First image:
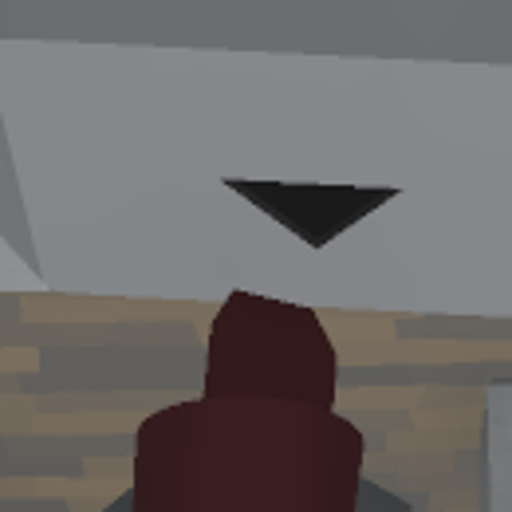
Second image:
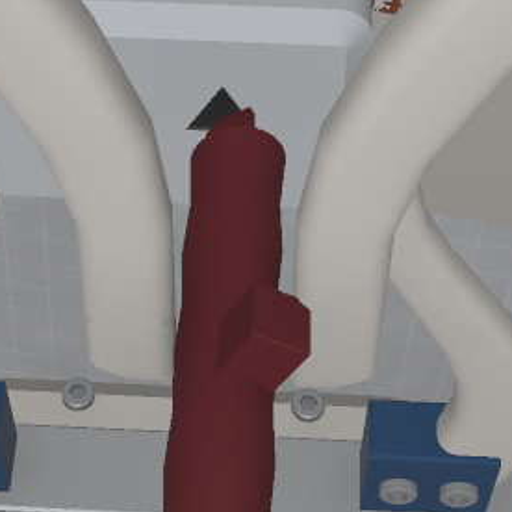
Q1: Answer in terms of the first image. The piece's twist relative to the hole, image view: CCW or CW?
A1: CW
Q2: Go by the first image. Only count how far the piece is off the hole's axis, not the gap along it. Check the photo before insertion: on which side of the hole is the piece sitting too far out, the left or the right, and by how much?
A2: The left, 1 mm
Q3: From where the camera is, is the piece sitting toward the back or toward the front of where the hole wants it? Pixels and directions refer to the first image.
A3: back
